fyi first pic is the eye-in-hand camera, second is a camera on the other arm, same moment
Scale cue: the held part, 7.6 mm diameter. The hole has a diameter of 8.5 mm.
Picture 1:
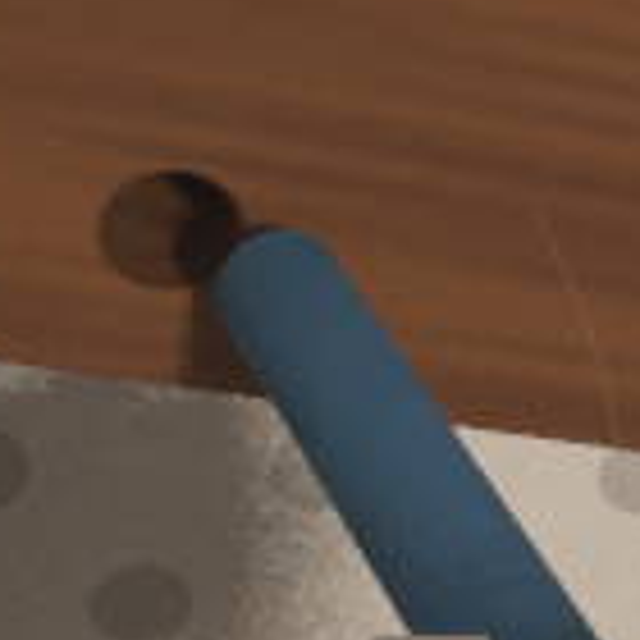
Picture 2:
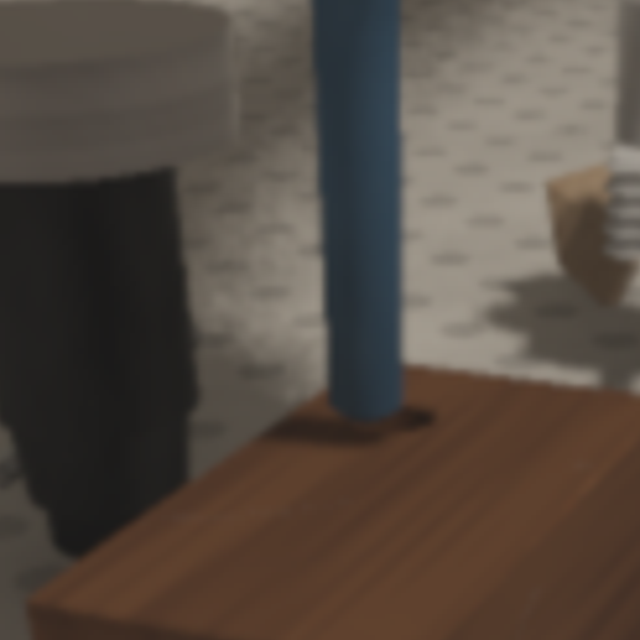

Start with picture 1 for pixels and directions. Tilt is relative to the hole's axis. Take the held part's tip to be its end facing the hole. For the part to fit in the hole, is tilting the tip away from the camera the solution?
No

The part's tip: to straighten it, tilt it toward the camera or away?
Toward, by 3°.

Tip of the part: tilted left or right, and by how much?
Left by 12°

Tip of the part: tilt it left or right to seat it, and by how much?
Right by 12°

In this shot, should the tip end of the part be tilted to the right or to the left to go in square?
It should be tilted to the right.

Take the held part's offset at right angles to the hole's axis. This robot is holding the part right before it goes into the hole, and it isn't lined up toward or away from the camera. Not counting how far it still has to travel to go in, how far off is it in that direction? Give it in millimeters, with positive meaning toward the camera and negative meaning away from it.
-2 mm

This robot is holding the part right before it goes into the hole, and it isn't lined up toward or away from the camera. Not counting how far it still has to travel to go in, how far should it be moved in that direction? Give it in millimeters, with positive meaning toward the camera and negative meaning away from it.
+2 mm

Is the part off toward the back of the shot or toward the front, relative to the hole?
Toward the back

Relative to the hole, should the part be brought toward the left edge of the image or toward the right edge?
It should be brought toward the left edge.

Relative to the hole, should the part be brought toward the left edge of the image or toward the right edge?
It should be brought toward the left edge.
